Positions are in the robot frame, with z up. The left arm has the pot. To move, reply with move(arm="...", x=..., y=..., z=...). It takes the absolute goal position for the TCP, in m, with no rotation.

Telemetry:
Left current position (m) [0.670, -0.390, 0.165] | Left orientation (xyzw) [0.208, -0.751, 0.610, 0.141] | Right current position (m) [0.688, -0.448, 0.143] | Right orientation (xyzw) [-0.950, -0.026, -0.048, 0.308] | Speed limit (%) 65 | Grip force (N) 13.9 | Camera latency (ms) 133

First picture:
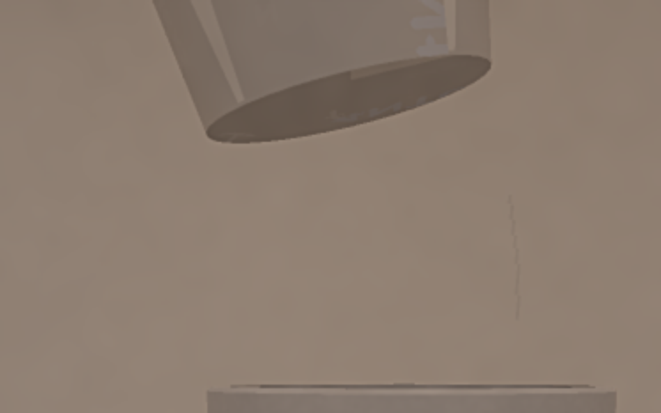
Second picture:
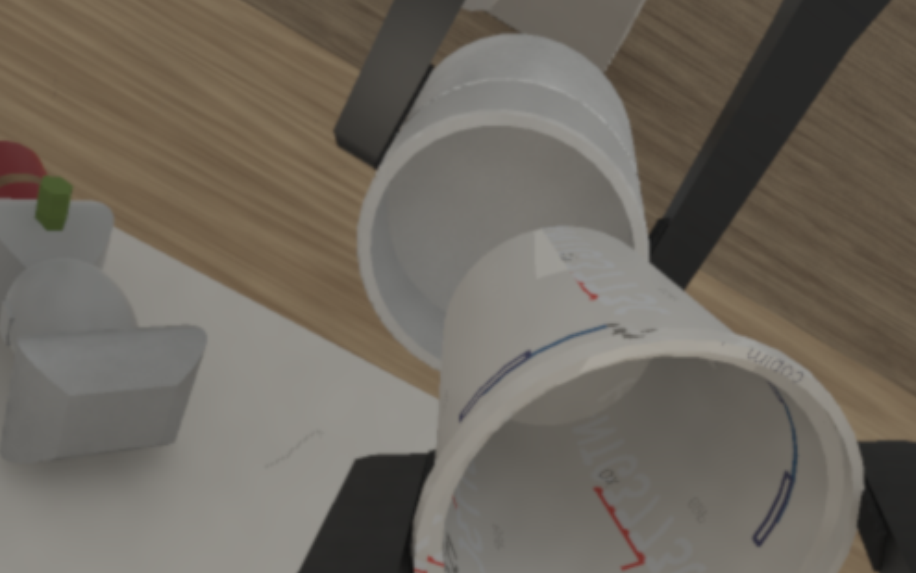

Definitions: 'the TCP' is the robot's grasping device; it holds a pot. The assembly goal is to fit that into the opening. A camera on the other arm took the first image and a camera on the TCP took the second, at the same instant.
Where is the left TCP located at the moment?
[0.670, -0.390, 0.165]
